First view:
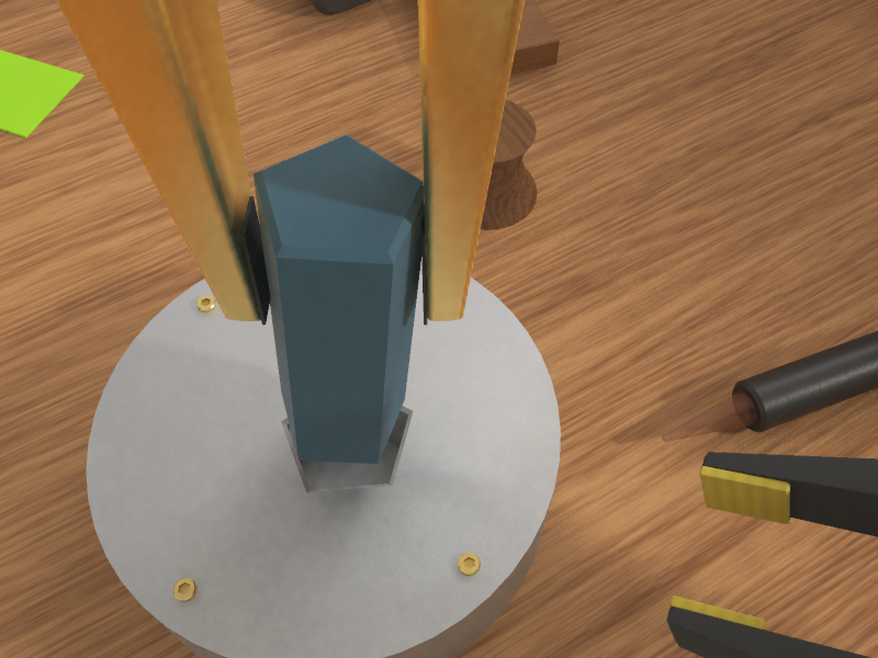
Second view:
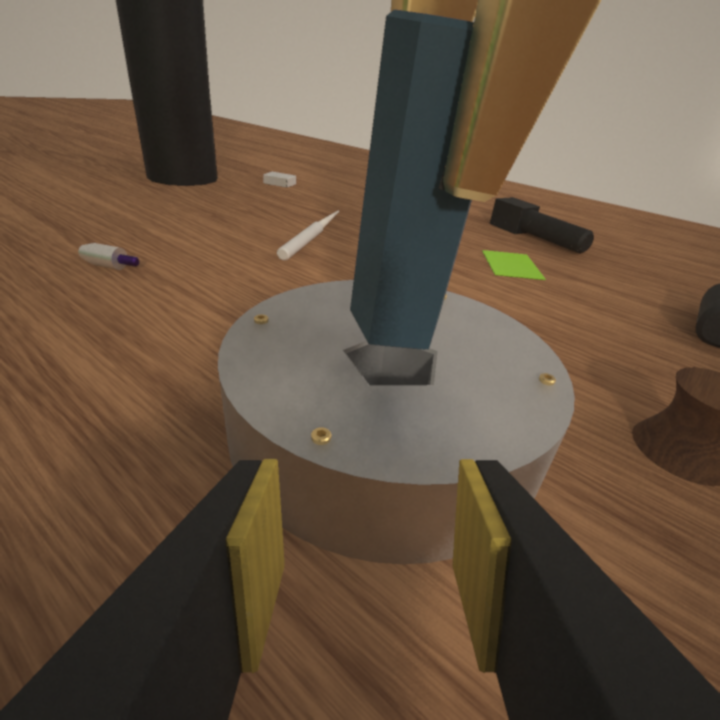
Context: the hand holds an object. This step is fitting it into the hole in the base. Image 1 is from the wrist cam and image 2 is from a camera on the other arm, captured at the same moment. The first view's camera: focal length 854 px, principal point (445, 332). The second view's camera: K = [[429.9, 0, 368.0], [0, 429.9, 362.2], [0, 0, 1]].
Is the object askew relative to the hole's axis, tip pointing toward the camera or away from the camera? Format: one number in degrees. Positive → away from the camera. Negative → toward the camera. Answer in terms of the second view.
4.7

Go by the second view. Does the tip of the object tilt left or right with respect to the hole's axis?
left

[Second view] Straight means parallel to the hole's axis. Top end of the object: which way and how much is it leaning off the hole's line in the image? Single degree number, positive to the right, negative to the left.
3.0°

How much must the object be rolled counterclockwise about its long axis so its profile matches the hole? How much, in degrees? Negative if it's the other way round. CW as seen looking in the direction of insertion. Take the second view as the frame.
5.2

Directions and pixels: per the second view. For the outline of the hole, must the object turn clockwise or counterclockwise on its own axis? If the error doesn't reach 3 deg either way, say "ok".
counterclockwise
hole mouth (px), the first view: (348, 435)
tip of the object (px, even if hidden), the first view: (342, 416)
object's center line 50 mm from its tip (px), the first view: (341, 281)
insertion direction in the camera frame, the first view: [0.00, 0.54, 0.84]
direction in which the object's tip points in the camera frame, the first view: [-0.10, 0.55, 0.83]
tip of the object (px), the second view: (395, 326)
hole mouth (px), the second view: (393, 359)
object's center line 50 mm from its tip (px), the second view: (432, 142)
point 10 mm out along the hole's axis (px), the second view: (397, 331)
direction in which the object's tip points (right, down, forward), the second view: [-0.13, 0.77, 0.63]
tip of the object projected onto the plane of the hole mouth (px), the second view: (390, 359)
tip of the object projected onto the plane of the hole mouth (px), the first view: (347, 440)
